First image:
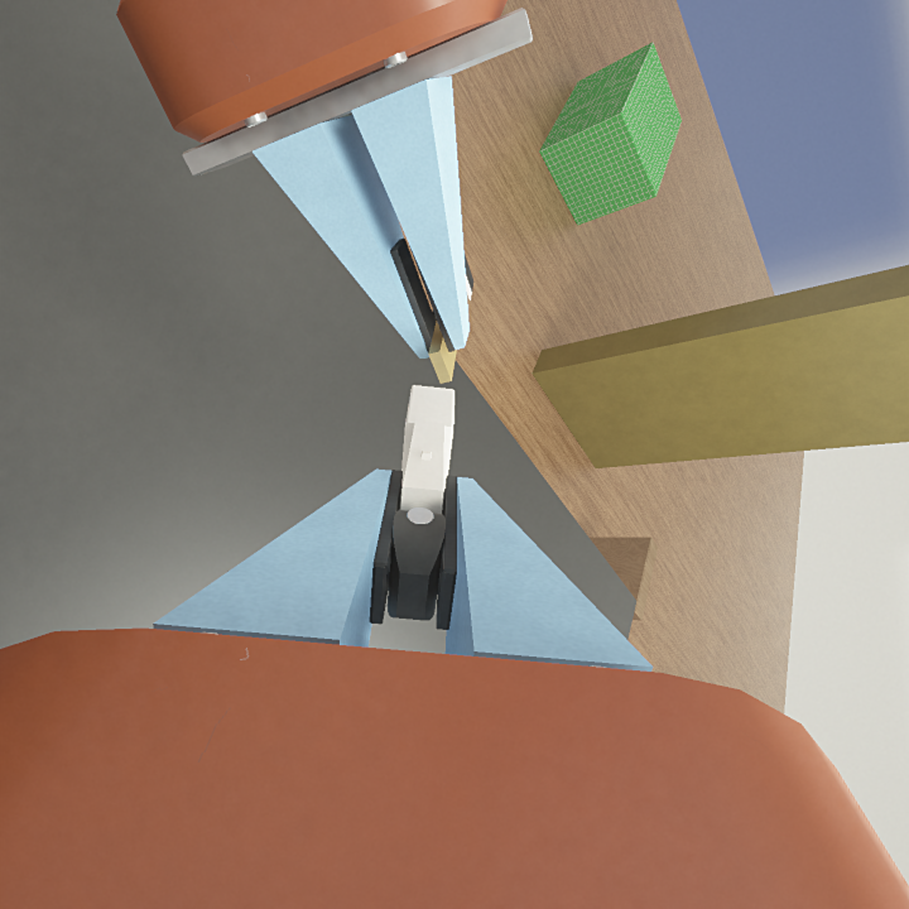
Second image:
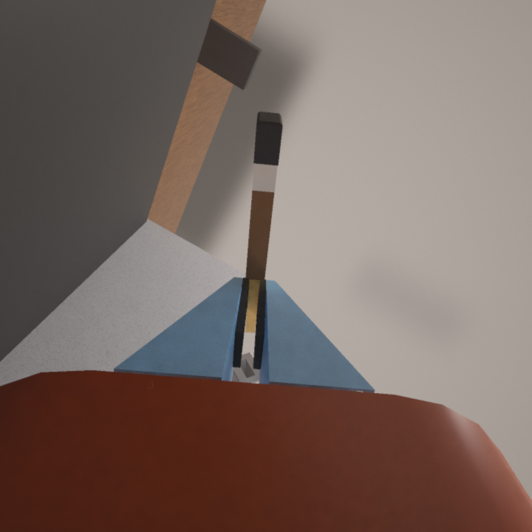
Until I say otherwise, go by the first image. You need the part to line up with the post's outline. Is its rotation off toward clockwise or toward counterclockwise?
It's off toward clockwise.
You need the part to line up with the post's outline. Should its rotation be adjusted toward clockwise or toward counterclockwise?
It should be adjusted toward counterclockwise.
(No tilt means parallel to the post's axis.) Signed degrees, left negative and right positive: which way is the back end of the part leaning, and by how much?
+3°
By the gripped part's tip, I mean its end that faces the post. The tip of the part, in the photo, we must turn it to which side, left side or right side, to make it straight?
right
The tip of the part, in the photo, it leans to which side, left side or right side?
left
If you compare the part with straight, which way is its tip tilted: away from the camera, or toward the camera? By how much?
Away from the camera, 8 degrees
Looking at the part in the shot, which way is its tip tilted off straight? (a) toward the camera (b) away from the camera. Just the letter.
b
